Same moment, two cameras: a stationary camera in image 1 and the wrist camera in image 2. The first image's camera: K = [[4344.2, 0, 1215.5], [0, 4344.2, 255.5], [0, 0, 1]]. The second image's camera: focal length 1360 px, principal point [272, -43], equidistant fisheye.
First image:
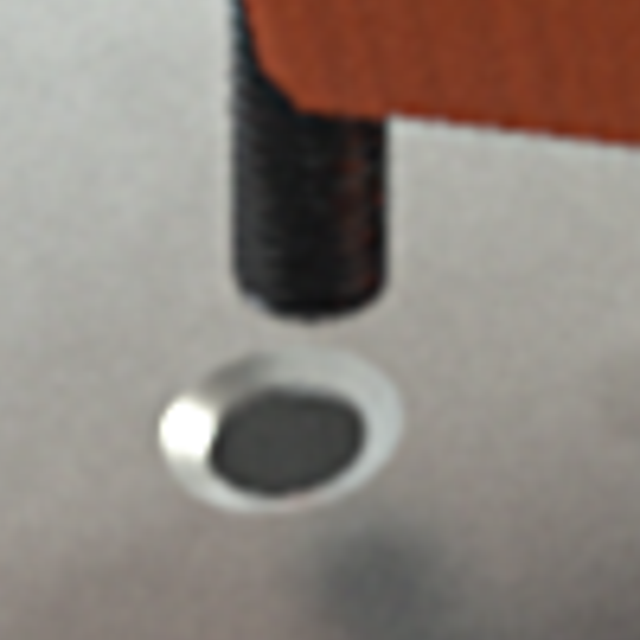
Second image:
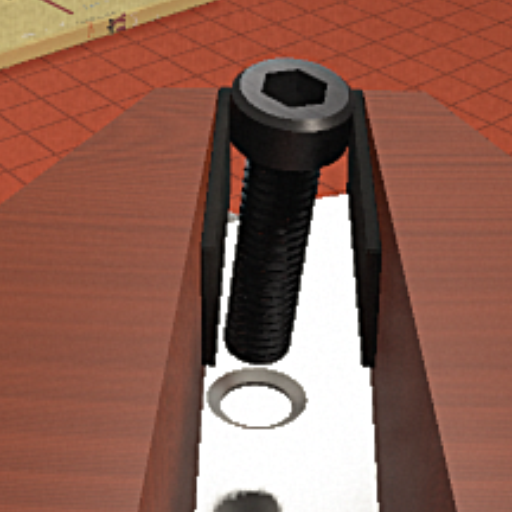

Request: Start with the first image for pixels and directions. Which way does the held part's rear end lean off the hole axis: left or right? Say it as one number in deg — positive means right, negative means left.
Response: +8
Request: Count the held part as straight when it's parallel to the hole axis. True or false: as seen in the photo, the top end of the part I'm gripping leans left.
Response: False
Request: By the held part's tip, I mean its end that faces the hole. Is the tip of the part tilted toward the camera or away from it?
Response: toward
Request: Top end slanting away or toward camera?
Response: away
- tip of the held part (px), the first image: [311, 279]
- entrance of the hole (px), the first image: [283, 428]
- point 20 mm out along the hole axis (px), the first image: [223, 137]
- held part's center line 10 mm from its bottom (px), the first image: [310, 118]
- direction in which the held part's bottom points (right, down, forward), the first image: [-0.12, 0.79, 0.60]
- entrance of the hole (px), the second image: [256, 397]
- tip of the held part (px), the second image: [256, 343]
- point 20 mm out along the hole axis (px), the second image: [262, 259]
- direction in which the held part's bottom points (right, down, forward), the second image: [-0.11, 0.87, 0.47]
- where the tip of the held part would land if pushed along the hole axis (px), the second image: [253, 412]
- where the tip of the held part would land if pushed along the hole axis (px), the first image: [340, 425]
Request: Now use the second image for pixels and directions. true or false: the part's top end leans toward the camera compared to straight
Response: true
